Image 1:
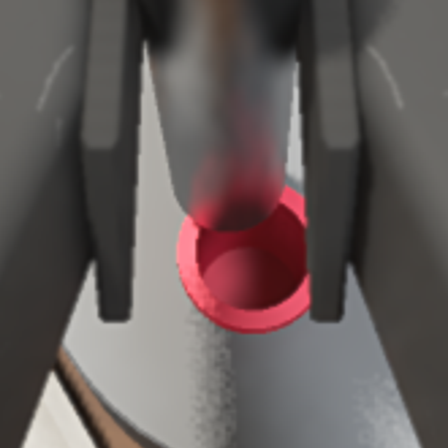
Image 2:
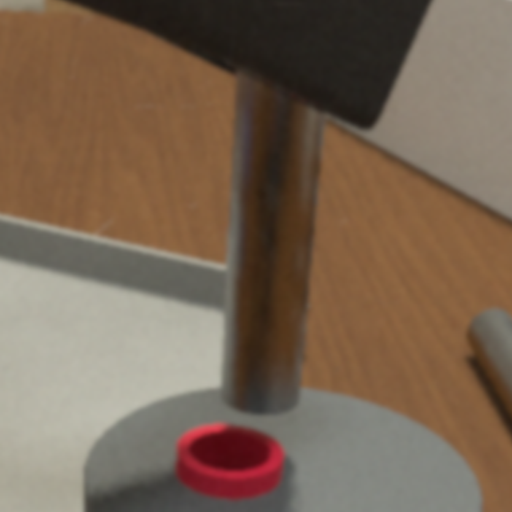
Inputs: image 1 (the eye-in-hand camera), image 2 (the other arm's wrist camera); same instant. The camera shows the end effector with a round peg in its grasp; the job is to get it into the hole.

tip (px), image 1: [228, 175]
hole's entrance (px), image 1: [252, 251]
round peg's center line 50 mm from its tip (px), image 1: [220, 18]
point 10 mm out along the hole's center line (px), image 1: [254, 232]
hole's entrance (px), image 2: [230, 450]
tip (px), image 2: [259, 397]
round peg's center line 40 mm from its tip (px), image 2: [278, 125]
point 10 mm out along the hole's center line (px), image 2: [234, 390]
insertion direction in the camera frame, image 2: [-0.08, 0.82, 0.57]
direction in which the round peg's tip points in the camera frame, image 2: [-0.07, 0.82, 0.56]
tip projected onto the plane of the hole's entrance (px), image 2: [257, 432]
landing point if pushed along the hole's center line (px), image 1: [228, 188]
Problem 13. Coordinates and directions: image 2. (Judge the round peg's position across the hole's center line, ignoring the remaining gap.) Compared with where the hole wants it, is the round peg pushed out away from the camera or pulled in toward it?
Pushed out
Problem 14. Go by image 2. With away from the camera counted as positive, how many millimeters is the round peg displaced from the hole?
6.2 mm
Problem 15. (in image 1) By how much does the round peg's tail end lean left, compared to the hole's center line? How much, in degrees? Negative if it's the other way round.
0.9
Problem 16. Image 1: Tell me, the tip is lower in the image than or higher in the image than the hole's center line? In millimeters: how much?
higher, 6.9 mm
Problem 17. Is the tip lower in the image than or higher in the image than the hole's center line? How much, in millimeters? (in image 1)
higher, 6.9 mm
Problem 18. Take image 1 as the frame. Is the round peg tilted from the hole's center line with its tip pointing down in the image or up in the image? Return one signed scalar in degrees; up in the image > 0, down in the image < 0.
0.0
